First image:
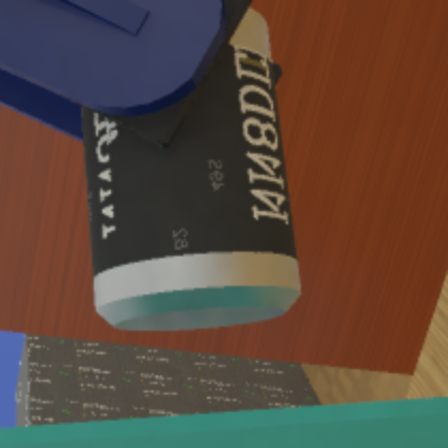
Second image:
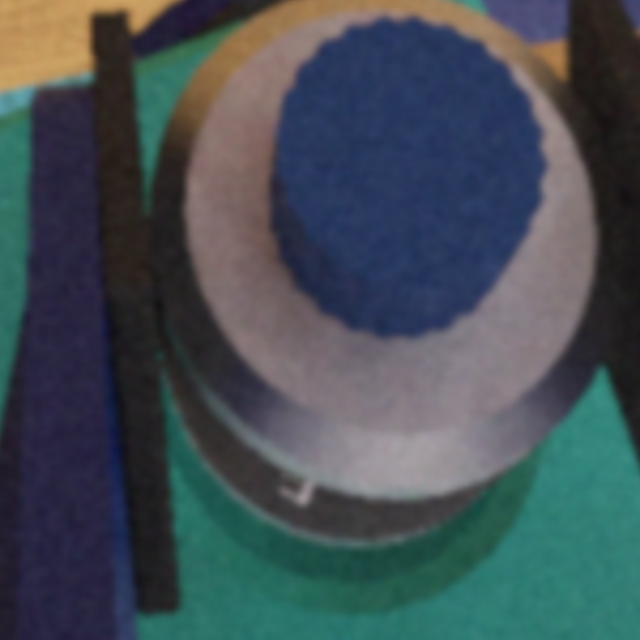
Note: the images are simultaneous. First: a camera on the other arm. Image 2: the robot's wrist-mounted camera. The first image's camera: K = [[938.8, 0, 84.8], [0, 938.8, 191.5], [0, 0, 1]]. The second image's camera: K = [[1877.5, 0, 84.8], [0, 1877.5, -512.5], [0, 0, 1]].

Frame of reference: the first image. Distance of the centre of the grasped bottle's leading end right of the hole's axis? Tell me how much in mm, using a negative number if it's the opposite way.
+0.4
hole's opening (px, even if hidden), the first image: (205, 416)
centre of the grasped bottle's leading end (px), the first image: (199, 319)
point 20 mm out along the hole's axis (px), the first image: (189, 248)
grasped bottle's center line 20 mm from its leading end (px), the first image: (183, 160)
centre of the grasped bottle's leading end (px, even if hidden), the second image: (342, 340)
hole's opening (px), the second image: (335, 372)
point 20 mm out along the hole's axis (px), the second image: (354, 322)
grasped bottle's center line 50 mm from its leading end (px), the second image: (410, 148)
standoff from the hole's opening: 11.3 mm
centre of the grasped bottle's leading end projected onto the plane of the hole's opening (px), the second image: (332, 367)
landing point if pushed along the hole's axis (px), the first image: (208, 416)
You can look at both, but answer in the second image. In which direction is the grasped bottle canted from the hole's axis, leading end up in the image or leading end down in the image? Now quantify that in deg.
0.0 deg
